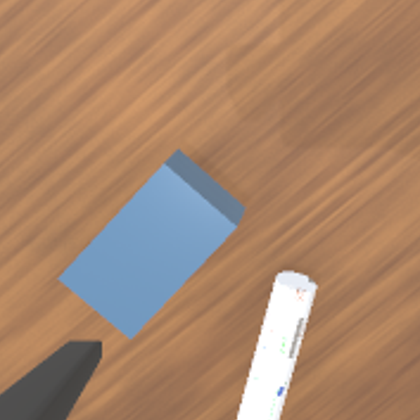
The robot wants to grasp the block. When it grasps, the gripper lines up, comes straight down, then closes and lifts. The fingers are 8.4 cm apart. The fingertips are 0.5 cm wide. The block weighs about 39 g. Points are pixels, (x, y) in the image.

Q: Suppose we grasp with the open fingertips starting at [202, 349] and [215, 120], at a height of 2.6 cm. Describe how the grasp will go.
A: The fingers miss it, and close on air.
